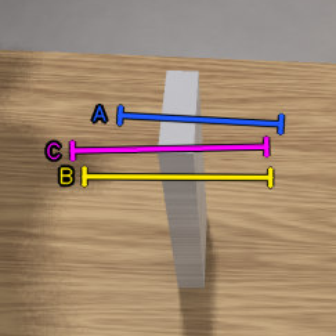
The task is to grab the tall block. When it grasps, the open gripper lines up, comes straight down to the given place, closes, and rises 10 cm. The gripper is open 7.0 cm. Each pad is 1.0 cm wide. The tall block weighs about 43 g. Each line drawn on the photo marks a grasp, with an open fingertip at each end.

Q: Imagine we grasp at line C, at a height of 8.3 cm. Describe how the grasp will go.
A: It's held firmly, and lifts cleanly.
